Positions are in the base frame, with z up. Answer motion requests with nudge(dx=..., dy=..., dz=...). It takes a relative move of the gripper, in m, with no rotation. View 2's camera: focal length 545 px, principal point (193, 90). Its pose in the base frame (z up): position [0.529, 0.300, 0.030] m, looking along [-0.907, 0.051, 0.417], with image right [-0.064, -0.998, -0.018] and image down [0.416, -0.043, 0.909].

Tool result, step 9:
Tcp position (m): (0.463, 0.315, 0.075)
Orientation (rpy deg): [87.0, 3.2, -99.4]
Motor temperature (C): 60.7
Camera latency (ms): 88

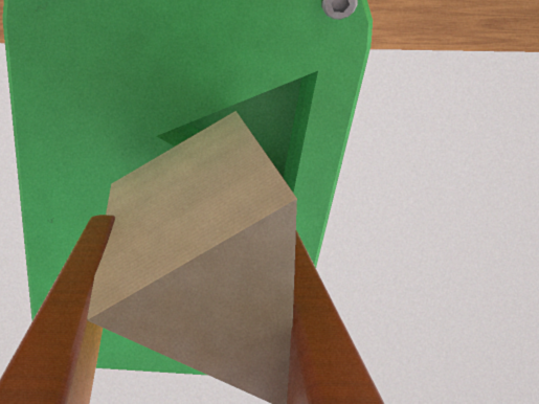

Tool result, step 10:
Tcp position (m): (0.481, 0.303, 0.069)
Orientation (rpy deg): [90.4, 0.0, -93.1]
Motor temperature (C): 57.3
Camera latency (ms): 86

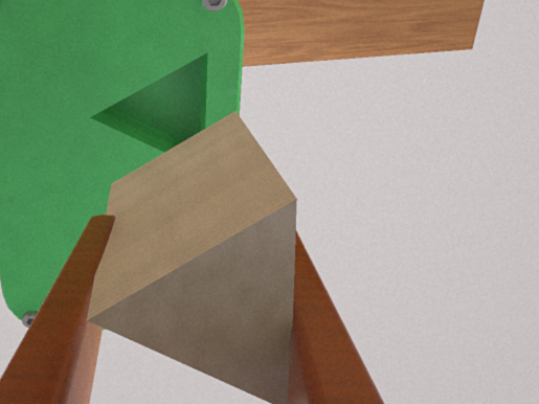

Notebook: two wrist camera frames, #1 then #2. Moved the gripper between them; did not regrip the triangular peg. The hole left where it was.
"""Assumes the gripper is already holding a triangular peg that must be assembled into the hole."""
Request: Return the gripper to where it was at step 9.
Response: nudge(dx=-0.018, dy=0.012, dz=0.006)
